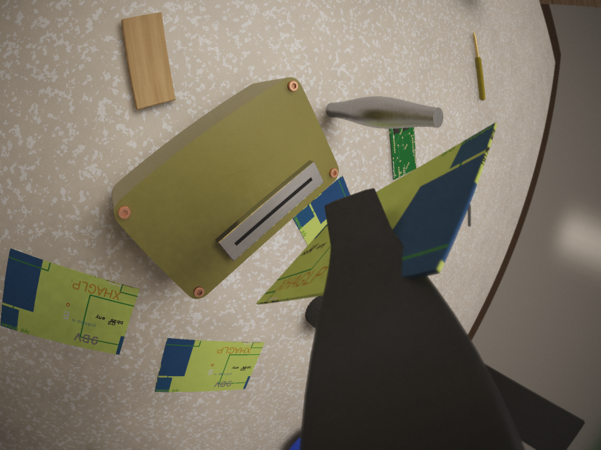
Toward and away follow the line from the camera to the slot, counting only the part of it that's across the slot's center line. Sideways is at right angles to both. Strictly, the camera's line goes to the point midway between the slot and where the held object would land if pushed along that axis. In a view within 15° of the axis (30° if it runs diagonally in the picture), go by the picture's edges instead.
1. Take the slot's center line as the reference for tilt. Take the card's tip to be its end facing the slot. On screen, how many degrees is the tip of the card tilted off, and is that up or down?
25°, down
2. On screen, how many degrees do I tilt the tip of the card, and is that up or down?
25°, up
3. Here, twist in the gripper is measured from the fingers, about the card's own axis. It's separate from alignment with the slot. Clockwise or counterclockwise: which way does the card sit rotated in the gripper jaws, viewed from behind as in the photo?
Clockwise
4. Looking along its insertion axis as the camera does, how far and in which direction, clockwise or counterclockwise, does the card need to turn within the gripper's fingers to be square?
It needs to turn 4° counterclockwise in the fingers.
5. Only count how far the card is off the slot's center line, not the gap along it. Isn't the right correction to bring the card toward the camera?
No
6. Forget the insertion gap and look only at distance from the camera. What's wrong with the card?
Too close to the camera.
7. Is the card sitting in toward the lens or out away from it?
in
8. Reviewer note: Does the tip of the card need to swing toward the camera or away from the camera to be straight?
The tip needs to swing 25° toward the camera.
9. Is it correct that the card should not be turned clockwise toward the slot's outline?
Yes
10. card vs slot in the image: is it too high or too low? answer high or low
low
